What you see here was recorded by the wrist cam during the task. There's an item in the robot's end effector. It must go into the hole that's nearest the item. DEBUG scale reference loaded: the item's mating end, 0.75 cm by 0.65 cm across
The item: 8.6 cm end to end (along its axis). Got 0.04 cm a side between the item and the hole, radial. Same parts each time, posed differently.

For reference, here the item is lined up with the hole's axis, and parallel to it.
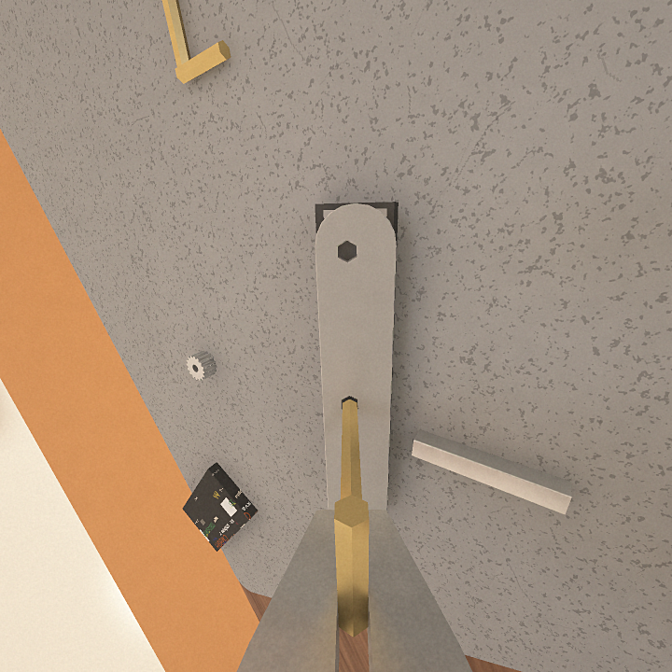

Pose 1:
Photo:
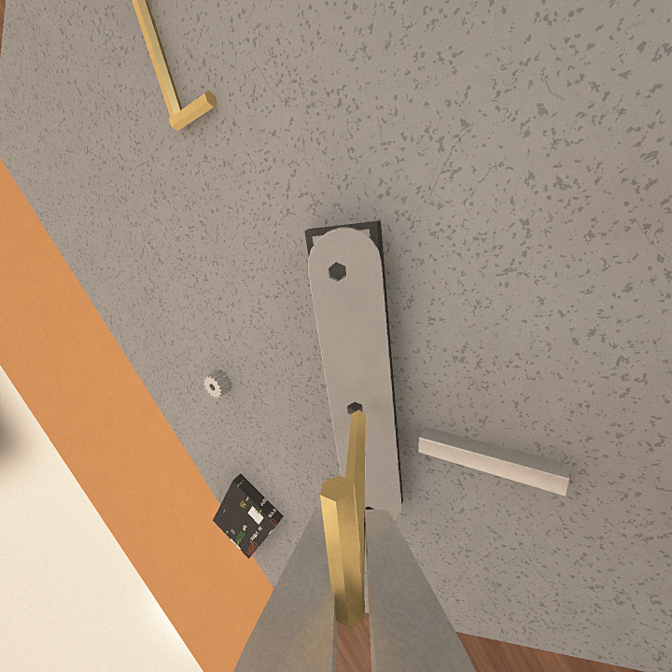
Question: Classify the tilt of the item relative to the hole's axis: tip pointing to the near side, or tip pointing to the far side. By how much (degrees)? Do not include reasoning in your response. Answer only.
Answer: 6 degrees to the far side

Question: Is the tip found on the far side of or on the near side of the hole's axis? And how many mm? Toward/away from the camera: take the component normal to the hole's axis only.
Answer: 3 mm to the near side

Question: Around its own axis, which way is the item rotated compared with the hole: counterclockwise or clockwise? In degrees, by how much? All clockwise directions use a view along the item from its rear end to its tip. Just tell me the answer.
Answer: 2 degrees clockwise

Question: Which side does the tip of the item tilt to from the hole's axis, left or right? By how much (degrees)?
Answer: 3 degrees right
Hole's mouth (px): (355, 409)

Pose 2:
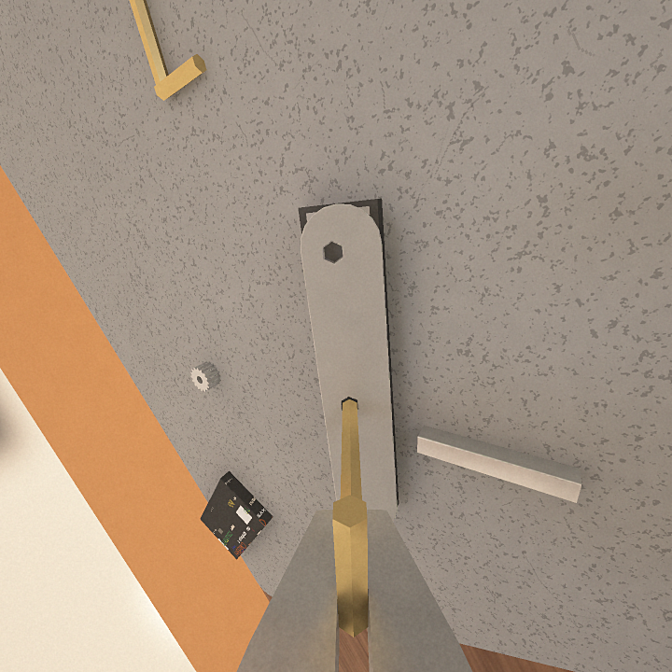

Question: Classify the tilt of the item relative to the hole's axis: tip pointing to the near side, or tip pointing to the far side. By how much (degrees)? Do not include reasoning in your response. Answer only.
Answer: 0 degrees

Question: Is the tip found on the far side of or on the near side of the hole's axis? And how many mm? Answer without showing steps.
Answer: 0 mm

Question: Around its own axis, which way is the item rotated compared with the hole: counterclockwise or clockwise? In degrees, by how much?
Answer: 4 degrees clockwise

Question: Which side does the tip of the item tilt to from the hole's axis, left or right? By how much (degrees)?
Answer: 0 degrees
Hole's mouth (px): (349, 405)

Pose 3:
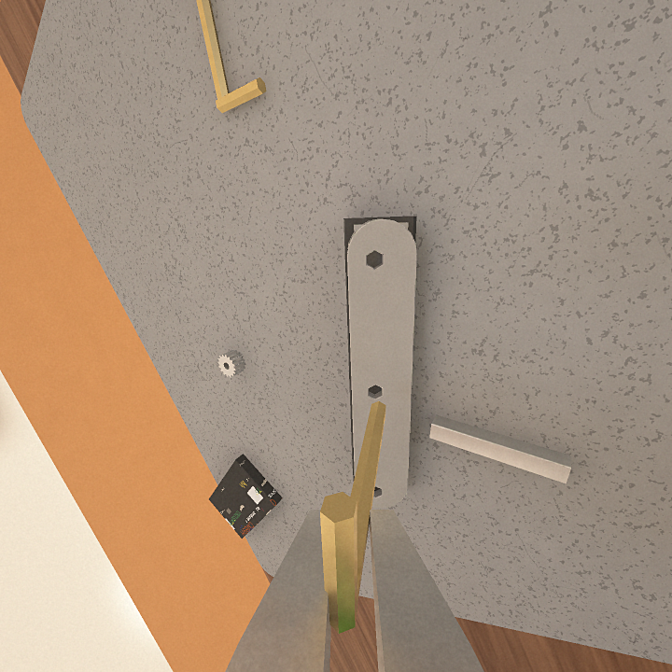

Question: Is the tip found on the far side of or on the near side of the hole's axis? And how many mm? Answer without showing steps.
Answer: 6 mm to the near side

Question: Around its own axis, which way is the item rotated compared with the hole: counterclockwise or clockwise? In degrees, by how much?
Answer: 1 degree clockwise

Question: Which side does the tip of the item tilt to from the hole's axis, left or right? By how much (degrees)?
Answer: 11 degrees right
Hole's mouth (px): (375, 392)

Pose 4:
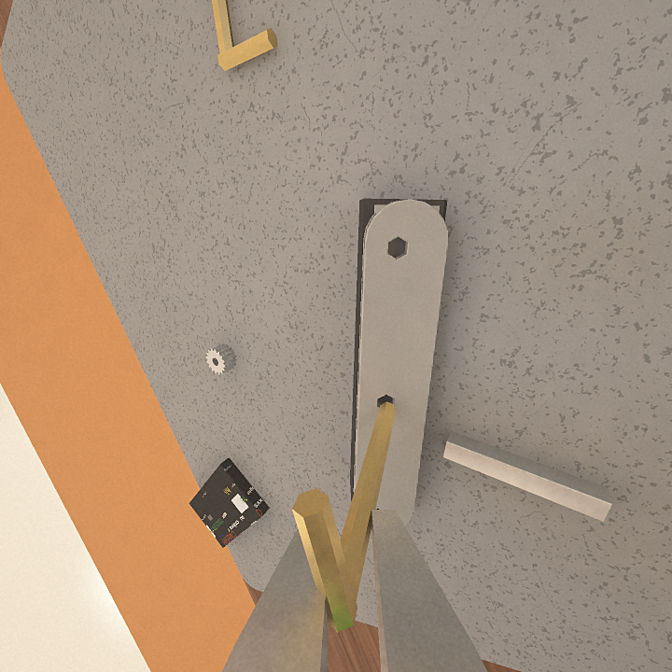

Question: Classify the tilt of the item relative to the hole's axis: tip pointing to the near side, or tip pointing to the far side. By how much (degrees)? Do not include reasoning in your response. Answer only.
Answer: 3 degrees to the far side

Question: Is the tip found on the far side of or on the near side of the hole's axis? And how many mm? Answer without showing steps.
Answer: 2 mm to the far side

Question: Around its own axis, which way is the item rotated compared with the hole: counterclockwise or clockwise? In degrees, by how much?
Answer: 13 degrees counterclockwise

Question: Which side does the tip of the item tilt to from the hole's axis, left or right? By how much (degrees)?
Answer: 14 degrees right
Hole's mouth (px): (386, 403)

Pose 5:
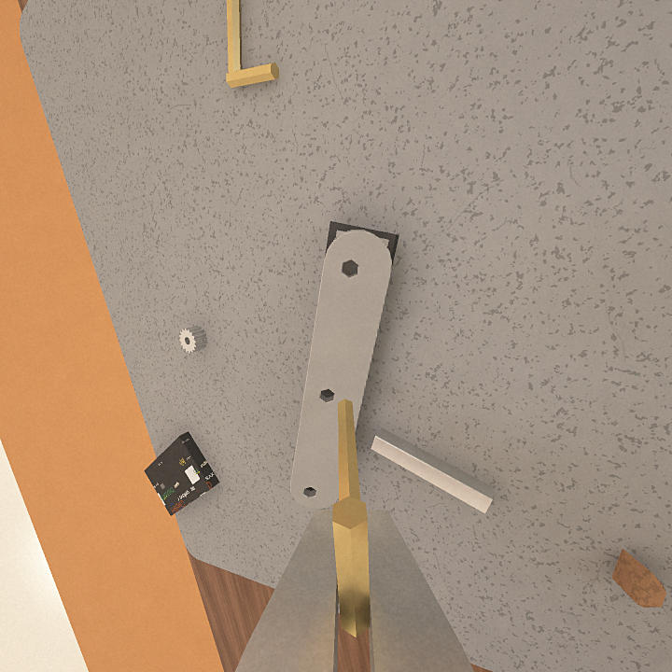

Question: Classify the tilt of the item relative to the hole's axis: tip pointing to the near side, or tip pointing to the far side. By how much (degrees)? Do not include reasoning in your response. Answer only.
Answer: 0 degrees

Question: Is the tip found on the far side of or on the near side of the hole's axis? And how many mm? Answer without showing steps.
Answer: 10 mm to the near side

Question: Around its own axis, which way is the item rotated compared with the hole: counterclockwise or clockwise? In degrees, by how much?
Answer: 13 degrees counterclockwise

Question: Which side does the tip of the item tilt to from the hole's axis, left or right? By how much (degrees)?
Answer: 2 degrees left
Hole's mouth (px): (327, 396)

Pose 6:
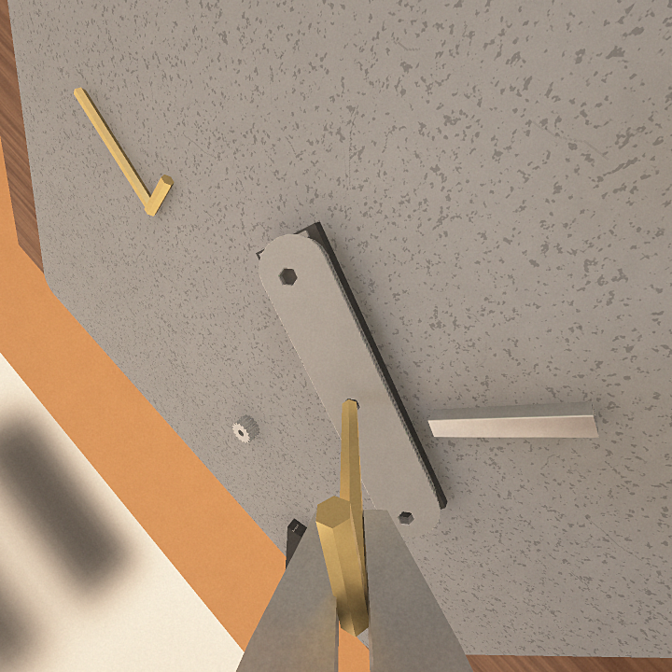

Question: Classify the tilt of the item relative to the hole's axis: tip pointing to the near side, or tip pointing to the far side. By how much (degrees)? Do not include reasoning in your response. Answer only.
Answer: 7 degrees to the near side

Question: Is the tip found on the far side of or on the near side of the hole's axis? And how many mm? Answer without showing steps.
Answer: 4 mm to the near side

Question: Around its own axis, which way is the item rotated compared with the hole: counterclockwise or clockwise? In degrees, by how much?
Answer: 17 degrees clockwise

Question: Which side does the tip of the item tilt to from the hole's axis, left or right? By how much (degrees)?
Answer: 5 degrees left
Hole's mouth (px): (351, 406)

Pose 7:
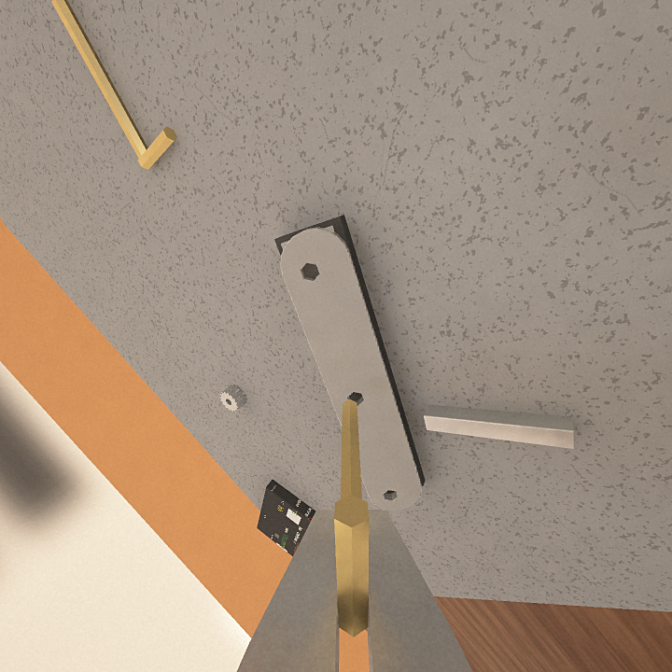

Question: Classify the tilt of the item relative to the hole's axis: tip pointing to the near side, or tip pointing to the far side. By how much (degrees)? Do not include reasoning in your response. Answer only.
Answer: 0 degrees

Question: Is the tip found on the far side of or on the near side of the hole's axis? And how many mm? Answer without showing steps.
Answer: 7 mm to the near side

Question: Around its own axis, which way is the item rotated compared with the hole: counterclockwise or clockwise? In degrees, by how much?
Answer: 17 degrees clockwise

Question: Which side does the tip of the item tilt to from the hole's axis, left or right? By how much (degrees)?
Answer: 0 degrees
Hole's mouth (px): (355, 399)
